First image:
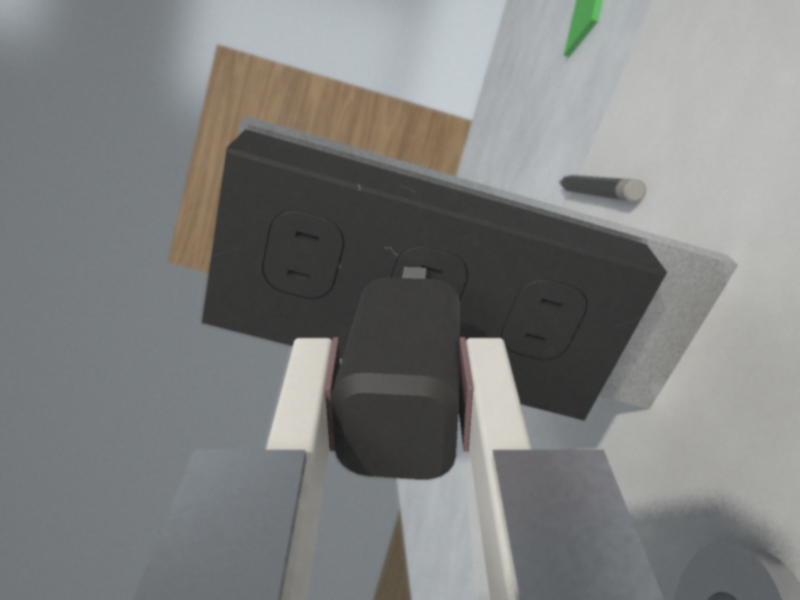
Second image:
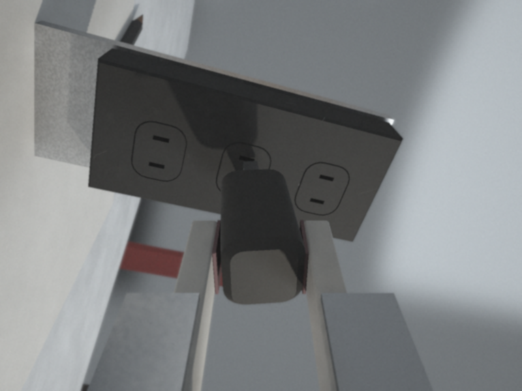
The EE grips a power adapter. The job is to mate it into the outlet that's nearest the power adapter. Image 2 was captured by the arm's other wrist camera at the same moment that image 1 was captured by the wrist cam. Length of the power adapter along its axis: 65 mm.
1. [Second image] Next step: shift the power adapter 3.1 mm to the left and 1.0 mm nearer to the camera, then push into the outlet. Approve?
Not yet. Swing the power adapter's tail end 2.6° to the left, pivoting on its tip. Roll it 15.7° clockwise, as seen from its tail end. Then make that move, and guide it straight in.
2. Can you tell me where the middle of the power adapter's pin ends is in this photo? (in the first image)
[414, 288]
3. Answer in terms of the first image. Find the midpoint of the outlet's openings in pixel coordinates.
[425, 289]
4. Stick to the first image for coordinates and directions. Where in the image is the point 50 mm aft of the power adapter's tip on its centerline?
[400, 391]
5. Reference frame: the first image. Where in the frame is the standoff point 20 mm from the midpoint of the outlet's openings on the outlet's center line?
[424, 324]
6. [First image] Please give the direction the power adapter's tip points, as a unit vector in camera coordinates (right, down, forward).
[0.09, -0.47, 0.88]
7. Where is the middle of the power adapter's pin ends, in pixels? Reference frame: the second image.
[250, 175]
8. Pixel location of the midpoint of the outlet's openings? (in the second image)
[243, 171]
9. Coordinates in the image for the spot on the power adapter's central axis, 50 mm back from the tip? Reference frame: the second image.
[259, 246]
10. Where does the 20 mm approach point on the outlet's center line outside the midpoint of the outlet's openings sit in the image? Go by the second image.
[243, 194]
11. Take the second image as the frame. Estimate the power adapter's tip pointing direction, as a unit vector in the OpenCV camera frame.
[-0.09, -0.52, 0.85]
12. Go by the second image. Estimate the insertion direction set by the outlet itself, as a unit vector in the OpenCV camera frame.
[-0.04, -0.51, 0.86]
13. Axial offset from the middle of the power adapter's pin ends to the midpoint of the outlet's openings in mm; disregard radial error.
1.5 mm
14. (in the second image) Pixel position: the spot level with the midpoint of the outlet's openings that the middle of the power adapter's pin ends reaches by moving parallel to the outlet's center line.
[250, 173]
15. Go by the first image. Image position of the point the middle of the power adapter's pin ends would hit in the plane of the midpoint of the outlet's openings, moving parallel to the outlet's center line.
[415, 286]
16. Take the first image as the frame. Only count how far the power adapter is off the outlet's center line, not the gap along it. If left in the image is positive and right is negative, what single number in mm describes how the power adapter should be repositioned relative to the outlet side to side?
-3.1 mm
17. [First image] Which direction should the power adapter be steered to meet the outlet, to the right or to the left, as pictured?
It should be steered to the right.
